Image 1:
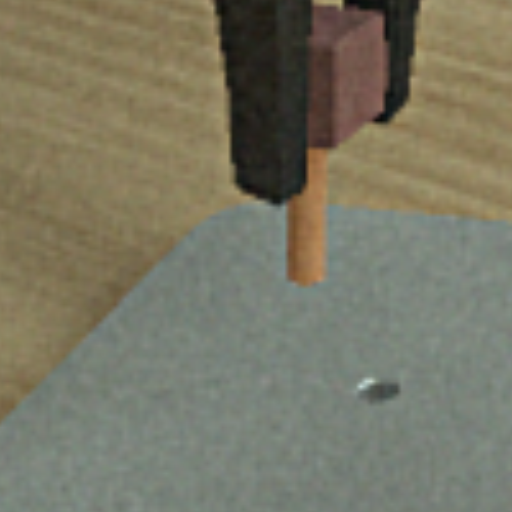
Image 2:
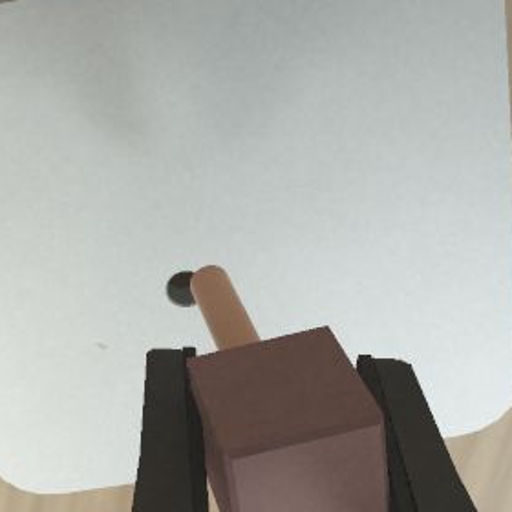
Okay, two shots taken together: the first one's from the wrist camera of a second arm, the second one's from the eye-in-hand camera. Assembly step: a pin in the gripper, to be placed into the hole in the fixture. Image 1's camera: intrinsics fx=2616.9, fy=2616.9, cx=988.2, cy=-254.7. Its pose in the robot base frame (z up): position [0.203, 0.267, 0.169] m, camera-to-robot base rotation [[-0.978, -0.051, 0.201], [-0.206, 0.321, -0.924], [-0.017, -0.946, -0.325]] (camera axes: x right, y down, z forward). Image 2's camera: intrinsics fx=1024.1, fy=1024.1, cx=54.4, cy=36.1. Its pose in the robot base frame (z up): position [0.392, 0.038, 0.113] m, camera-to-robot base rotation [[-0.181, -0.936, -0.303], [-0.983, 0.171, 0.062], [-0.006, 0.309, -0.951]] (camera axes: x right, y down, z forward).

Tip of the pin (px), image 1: (306, 279)
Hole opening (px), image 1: (377, 390)
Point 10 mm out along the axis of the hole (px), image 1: (369, 312)
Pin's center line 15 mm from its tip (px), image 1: (307, 153)
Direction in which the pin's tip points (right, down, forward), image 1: [-0.06, 0.97, 0.22]
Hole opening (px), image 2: (186, 289)
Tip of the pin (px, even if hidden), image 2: (208, 279)
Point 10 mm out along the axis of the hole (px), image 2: (196, 338)
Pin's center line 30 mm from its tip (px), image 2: (311, 497)
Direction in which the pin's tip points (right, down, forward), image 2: [-0.13, -0.34, 0.93]
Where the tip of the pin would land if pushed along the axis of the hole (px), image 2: (193, 224)
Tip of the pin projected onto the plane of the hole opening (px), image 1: (317, 373)
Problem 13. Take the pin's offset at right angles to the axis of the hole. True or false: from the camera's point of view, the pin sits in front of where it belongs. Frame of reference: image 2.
True
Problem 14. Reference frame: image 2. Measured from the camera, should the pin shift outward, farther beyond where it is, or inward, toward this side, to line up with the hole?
Outward
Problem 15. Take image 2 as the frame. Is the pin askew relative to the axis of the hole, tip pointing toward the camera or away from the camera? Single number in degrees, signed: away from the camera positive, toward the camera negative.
-4
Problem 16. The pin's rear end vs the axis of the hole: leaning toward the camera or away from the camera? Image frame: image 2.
Away
